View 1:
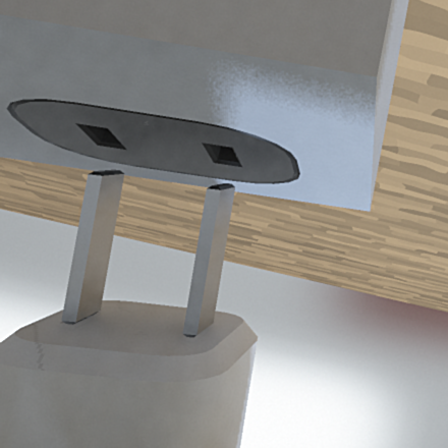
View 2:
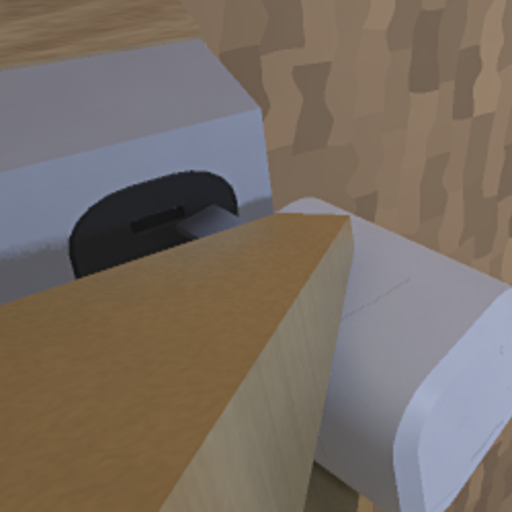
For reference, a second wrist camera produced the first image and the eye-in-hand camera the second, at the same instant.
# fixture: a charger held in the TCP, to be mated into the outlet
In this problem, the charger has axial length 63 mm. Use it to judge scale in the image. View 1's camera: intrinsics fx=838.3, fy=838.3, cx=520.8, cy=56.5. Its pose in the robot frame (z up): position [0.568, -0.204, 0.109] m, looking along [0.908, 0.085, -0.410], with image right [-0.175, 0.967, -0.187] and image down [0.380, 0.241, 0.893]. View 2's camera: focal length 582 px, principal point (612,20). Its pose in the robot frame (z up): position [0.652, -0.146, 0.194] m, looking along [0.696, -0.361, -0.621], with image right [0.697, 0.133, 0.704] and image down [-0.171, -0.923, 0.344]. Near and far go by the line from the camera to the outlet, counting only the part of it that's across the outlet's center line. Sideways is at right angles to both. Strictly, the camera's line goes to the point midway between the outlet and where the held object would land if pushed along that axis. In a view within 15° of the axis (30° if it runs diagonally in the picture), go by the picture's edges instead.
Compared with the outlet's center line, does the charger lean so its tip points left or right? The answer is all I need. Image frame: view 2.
Left

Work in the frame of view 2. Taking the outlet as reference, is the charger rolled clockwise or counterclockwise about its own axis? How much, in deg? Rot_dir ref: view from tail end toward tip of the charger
3 deg counterclockwise

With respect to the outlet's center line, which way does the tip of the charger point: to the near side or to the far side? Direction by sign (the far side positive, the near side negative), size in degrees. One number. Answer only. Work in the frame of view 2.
-1

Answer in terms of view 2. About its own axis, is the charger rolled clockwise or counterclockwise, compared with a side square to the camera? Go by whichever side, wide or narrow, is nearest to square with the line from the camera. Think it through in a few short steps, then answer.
Across its tip, its midline runs from (183,256) to (220,235)
Square to the camera, that would run from (188,262) to (216,229)
So it's rolled about 29° clockwise
Answer: Clockwise

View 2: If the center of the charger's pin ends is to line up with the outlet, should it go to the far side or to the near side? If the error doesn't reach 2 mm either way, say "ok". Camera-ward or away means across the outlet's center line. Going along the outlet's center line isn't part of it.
ok

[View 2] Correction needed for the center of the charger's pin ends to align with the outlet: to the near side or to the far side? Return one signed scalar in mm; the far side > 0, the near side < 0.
-1.0
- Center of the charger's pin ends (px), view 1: (165,177)
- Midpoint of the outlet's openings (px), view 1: (163,146)
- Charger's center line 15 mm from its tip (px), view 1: (141,313)
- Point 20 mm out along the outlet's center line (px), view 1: (106,339)
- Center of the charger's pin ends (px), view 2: (202,245)
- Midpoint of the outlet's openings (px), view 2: (164,250)
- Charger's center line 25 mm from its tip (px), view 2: (293,298)
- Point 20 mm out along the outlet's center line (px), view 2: (192,318)
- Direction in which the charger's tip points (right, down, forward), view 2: [-0.89, -0.18, 0.42]
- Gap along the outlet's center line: 2.2 mm
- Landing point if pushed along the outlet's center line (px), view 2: (199,239)
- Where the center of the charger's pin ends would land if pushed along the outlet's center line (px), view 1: (170,158)

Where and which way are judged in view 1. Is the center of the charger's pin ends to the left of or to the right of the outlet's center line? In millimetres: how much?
1.1 mm right
